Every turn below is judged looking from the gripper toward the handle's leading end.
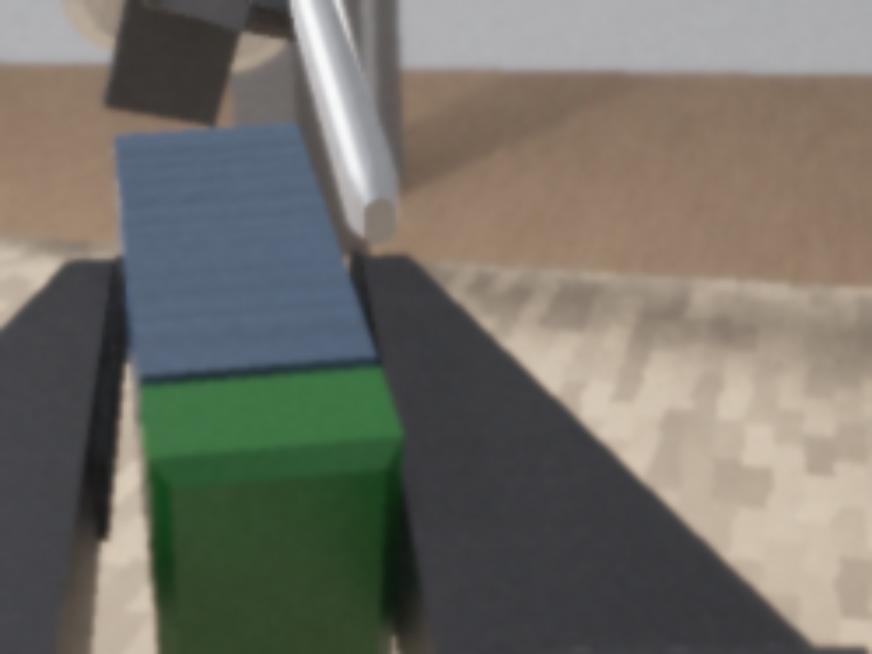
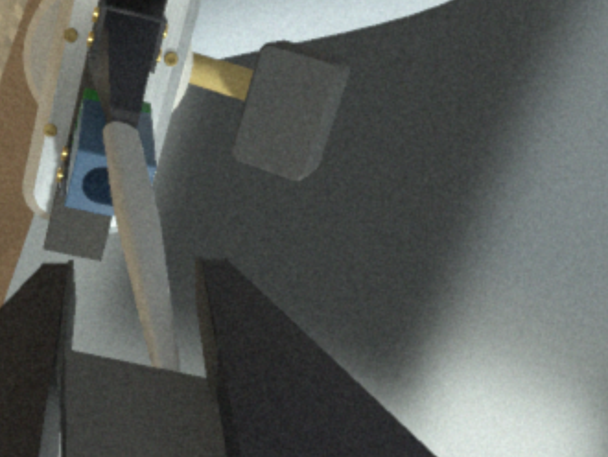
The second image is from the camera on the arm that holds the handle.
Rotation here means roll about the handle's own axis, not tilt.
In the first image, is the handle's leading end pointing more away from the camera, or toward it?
Toward

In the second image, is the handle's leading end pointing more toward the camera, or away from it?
Away

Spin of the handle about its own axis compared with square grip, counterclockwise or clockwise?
Clockwise
